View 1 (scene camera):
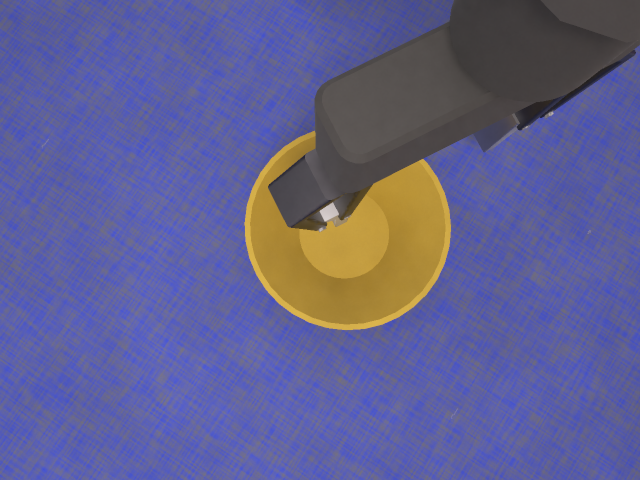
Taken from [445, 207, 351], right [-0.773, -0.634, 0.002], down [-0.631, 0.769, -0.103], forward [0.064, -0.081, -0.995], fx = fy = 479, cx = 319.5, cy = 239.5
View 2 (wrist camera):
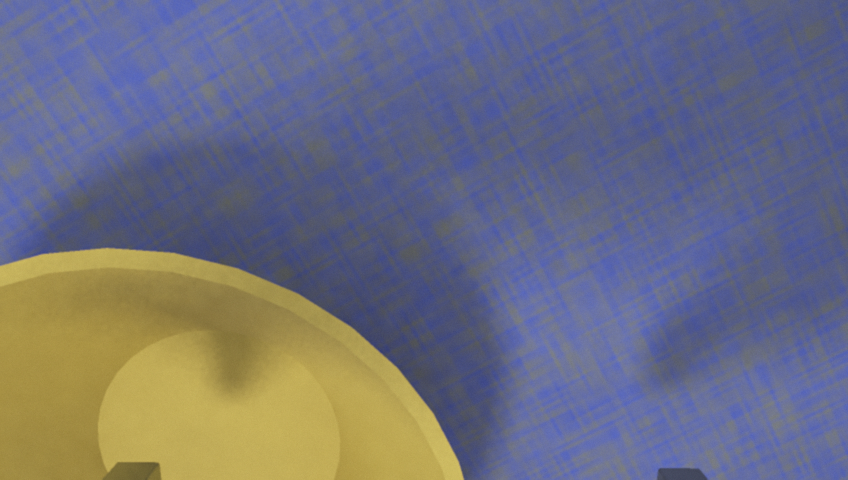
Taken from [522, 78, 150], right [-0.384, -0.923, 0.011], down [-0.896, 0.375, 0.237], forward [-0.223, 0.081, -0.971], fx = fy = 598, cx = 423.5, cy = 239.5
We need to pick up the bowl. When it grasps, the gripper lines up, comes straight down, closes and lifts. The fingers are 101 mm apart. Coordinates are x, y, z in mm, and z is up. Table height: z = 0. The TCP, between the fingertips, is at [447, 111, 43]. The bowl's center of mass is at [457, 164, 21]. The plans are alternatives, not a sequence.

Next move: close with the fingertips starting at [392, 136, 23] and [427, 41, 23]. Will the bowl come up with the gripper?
No.

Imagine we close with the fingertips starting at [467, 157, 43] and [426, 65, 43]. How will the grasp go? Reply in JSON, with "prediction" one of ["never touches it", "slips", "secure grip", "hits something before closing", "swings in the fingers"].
{"prediction": "swings in the fingers"}

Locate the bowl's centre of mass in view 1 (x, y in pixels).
[345, 230]

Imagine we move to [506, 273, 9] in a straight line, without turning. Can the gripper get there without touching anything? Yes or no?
No

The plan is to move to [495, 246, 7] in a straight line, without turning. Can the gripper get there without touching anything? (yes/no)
no

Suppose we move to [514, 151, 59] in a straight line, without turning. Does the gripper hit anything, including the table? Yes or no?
No
